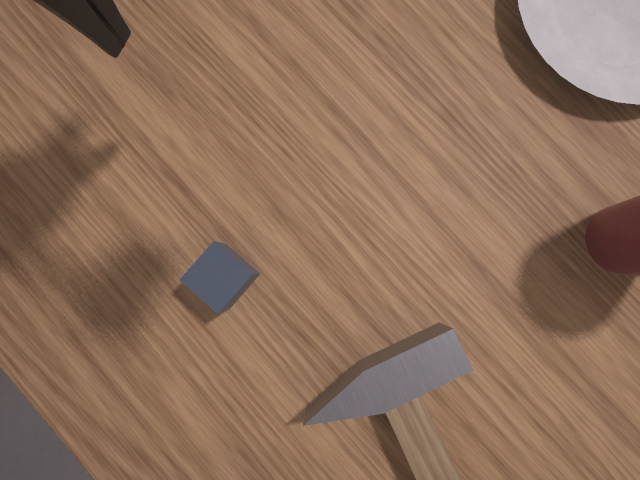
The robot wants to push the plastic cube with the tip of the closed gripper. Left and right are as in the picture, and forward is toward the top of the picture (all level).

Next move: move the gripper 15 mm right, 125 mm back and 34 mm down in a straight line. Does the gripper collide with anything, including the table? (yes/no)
no
